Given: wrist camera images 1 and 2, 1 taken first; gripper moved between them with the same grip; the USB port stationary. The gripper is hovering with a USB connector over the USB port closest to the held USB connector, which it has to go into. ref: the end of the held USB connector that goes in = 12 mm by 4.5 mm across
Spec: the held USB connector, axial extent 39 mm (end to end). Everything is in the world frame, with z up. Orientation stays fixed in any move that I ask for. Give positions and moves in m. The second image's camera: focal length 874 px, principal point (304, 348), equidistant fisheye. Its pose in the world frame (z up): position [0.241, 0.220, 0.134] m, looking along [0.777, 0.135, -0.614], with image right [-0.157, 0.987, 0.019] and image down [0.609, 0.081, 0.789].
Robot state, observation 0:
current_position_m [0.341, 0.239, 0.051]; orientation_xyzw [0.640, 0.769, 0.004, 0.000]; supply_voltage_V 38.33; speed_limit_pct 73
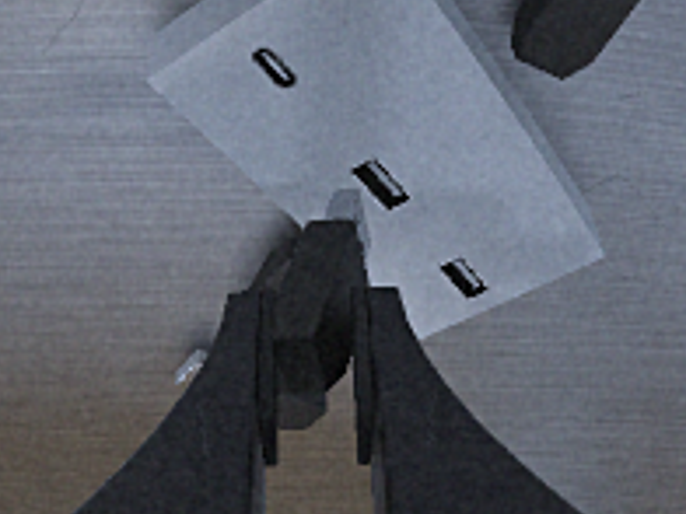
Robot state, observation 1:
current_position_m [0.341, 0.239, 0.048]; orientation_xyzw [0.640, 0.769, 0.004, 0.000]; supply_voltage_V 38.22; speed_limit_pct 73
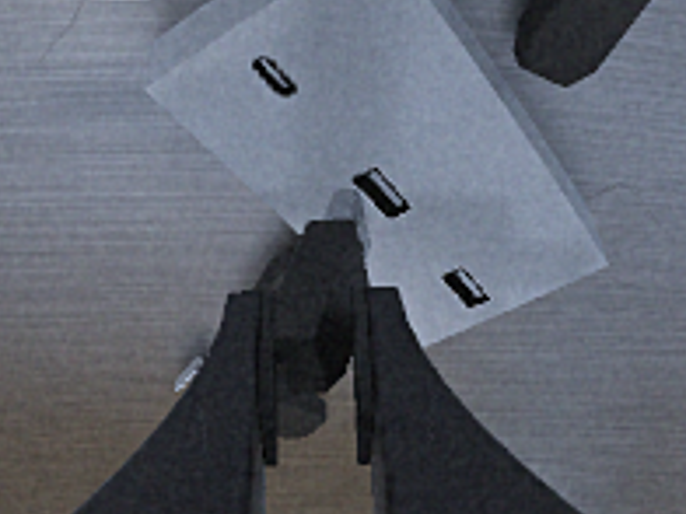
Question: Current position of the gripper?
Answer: [0.341, 0.239, 0.048]
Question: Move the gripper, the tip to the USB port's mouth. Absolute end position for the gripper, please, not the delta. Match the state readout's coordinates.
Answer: [0.340, 0.245, 0.042]
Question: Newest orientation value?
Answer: [0.640, 0.769, 0.004, 0.000]
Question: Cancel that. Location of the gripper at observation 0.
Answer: [0.341, 0.239, 0.051]
